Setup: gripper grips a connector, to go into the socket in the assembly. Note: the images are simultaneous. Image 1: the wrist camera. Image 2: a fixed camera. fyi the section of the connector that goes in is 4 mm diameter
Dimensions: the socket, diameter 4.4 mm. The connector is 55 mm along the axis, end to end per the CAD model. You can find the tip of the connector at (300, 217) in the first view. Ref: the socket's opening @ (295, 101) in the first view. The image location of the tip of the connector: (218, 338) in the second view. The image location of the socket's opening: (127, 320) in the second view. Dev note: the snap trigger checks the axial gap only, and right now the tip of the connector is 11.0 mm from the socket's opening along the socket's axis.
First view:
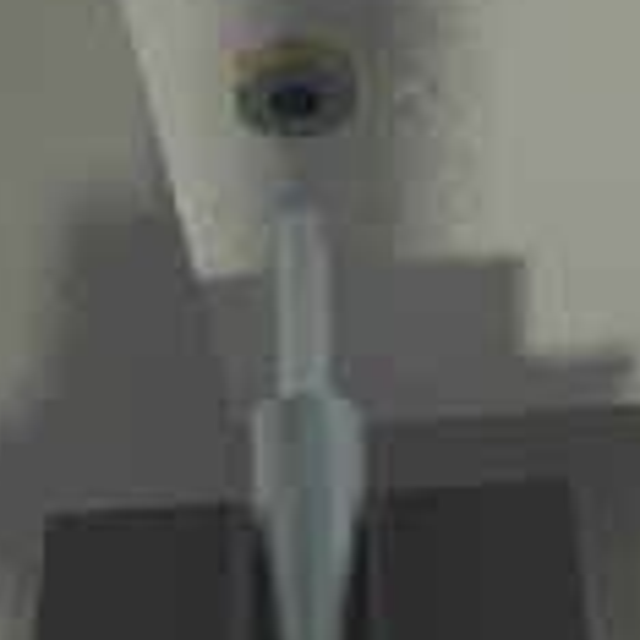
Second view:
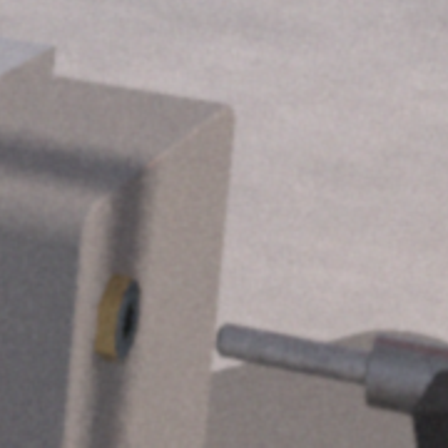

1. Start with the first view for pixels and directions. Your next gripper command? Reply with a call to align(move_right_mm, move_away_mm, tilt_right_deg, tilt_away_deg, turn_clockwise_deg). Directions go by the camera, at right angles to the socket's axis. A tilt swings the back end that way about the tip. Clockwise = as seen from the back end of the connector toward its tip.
align(0.0, 0.0, 0, 0, 0)
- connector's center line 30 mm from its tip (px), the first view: (312, 567)
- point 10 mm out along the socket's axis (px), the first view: (299, 207)
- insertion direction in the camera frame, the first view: [-0.04, -0.92, 0.39]
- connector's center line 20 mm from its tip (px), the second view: (391, 373)
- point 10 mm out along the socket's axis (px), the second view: (210, 337)
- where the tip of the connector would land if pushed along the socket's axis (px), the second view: (128, 320)
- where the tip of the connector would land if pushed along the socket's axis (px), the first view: (295, 101)
